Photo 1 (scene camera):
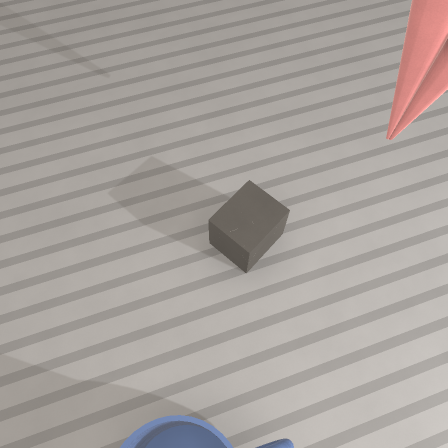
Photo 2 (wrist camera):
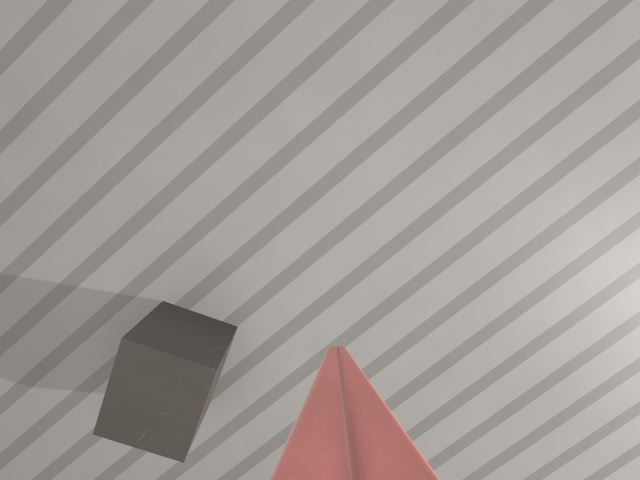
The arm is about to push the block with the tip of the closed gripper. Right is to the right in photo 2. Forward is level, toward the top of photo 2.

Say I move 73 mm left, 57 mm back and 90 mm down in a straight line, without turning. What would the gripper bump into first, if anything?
The block
